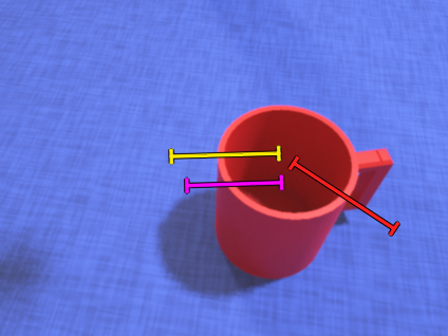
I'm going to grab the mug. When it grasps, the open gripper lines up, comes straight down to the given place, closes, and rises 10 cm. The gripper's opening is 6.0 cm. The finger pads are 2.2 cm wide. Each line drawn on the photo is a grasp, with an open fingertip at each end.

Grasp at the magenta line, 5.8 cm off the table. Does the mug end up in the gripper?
Yes.
